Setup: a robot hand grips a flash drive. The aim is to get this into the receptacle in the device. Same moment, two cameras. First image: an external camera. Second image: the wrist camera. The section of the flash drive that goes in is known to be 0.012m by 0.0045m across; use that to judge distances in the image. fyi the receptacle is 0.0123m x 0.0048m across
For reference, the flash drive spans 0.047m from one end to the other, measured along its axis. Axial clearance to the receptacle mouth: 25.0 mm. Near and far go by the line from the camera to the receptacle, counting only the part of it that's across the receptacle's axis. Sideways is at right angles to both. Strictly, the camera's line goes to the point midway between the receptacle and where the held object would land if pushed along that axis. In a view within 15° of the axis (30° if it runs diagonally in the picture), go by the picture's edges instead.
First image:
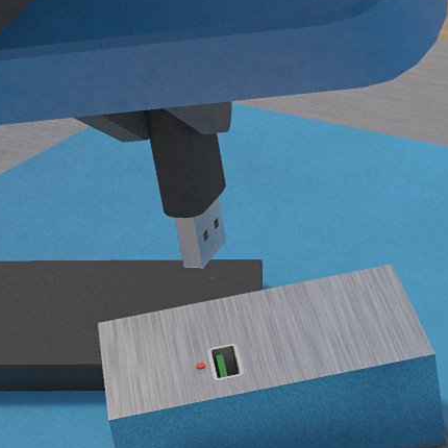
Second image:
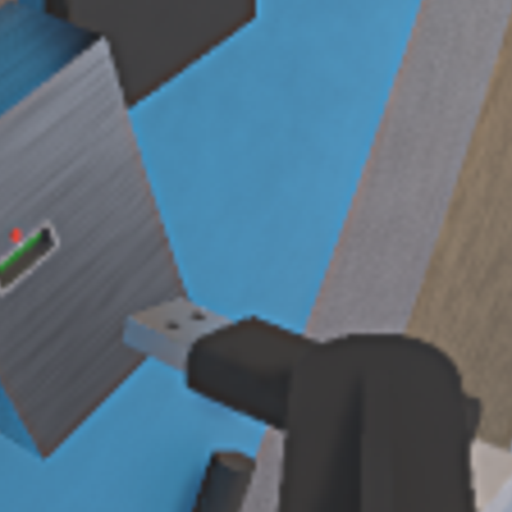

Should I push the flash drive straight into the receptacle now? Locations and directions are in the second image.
No. Roll the flash drive 30 deg anticlockwise, as seen from its rear end. Then slide it straight in.
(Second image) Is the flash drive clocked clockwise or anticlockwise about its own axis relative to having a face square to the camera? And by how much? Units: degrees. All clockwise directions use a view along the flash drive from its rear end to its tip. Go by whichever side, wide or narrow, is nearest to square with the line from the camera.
Anticlockwise, 31 deg
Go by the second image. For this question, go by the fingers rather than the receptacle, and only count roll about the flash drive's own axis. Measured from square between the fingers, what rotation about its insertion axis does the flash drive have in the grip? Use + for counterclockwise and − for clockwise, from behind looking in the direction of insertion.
-17°
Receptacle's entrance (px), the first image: (225, 361)
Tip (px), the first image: (205, 254)
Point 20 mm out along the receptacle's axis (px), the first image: (209, 277)
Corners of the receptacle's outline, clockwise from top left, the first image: (210, 350), (233, 345), (240, 374), (217, 378)
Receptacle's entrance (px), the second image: (24, 257)
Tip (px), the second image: (151, 319)
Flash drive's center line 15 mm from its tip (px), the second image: (238, 359)
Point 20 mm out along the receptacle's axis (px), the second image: (122, 308)
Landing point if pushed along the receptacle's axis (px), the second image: (26, 256)
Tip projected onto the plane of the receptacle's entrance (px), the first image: (225, 360)
